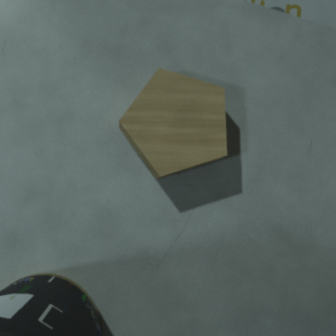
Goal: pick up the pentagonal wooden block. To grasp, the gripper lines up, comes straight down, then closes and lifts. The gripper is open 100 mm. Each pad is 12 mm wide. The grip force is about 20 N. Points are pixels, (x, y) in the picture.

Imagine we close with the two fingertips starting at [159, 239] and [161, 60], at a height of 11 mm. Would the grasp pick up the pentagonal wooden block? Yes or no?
Yes
